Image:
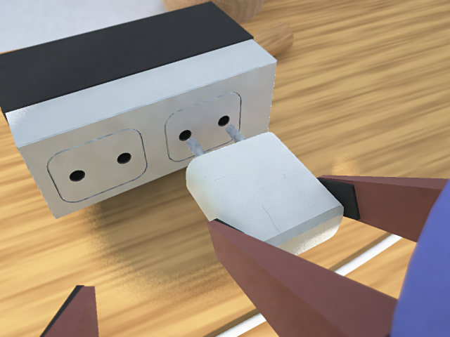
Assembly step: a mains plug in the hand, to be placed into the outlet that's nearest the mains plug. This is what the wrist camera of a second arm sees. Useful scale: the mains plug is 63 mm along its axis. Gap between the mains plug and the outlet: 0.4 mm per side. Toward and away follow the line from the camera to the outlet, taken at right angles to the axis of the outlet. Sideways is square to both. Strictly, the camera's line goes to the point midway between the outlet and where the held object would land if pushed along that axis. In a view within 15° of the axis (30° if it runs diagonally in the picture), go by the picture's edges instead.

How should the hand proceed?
Roll the mains plug 3° counterclockwise, as seen from its rear end. Then guide it straight in.
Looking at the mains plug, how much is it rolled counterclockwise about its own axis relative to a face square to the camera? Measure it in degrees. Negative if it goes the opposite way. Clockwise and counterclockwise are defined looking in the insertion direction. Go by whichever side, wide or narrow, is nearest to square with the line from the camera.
-29
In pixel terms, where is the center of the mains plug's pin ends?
[210, 134]
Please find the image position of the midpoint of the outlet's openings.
[204, 128]
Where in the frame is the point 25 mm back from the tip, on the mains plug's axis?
[240, 172]
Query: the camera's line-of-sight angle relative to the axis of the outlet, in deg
49
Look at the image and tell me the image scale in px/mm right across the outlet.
2.3
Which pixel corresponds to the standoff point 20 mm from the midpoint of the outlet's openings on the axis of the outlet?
[228, 157]
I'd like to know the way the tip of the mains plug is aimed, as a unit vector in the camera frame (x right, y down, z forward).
[-0.50, -0.65, 0.57]
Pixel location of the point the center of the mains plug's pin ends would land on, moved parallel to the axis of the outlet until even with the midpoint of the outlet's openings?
[205, 128]
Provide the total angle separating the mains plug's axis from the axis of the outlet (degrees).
0
